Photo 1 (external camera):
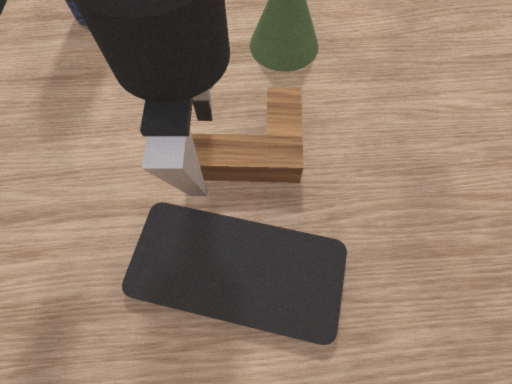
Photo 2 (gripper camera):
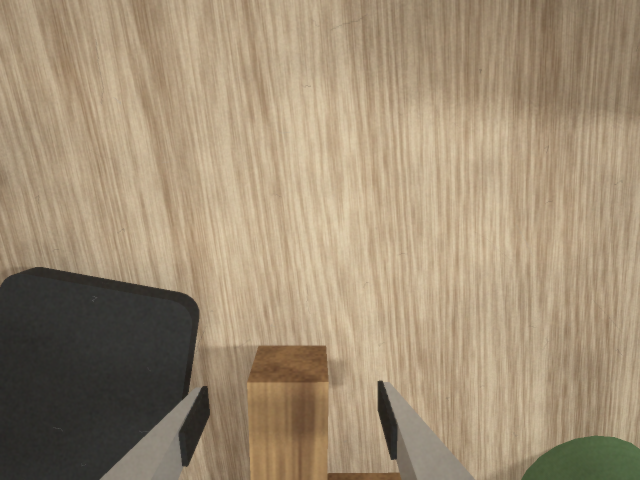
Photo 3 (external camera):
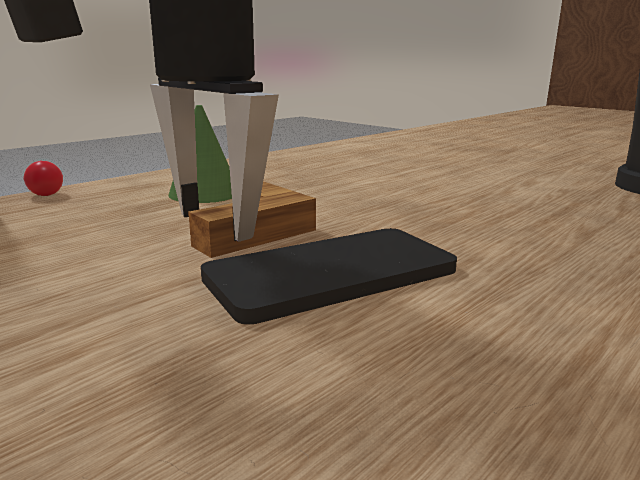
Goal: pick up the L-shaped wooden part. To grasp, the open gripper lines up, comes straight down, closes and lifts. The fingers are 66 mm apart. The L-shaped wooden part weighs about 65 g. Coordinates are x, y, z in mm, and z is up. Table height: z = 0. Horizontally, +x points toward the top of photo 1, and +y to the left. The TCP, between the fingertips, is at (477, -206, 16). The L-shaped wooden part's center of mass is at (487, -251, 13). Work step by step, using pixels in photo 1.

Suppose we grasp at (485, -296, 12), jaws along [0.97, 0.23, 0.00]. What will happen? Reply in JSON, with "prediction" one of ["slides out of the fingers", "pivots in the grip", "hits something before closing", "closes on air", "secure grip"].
Open fingertips: (300, 116) and (324, 182)
Their height above the table: 12 mm
Way in: a finger hits the L-shaped wooden part at (301, 106).
Answer: {"prediction": "hits something before closing"}
